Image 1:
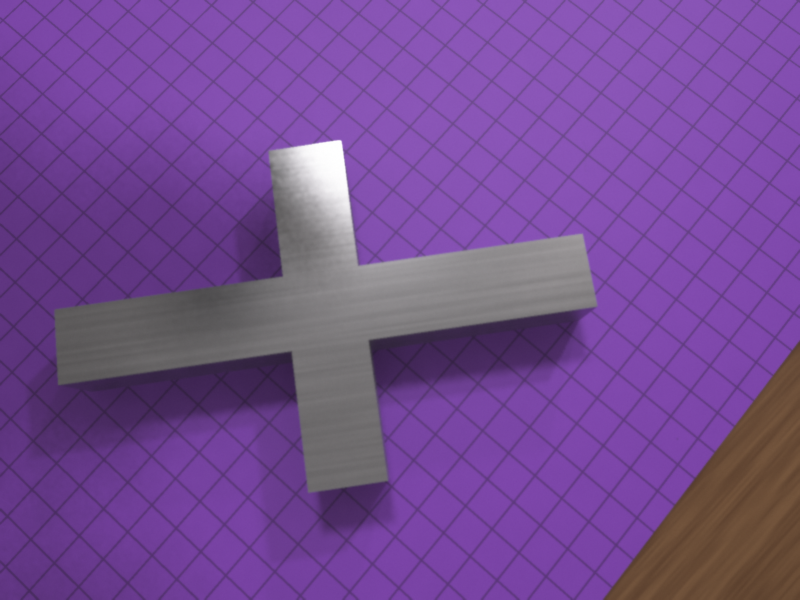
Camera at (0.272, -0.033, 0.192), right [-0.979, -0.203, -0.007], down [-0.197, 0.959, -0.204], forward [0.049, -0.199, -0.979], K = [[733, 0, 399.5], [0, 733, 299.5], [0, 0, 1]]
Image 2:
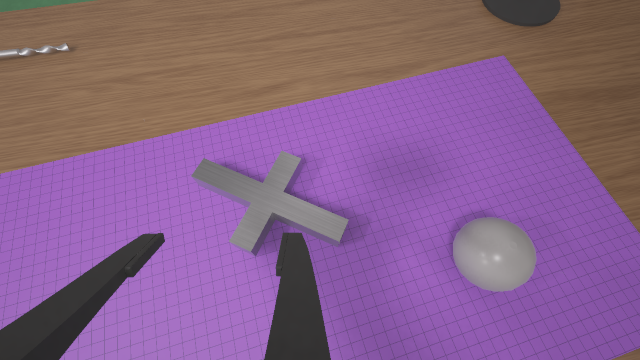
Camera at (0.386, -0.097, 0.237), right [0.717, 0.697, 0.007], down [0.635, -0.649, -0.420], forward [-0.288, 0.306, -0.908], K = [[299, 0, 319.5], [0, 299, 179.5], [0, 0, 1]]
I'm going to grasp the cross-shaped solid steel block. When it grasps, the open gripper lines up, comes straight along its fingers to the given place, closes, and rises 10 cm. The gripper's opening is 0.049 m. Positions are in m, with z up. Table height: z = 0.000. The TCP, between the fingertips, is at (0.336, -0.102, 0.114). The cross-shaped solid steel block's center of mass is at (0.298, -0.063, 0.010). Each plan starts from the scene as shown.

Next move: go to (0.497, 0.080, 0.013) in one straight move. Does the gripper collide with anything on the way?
Yes.

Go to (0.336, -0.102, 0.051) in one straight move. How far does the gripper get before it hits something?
All the way

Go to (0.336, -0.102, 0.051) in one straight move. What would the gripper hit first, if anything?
Nothing

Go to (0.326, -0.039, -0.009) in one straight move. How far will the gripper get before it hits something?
About 0.107 m

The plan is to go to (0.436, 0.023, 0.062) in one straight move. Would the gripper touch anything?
No.
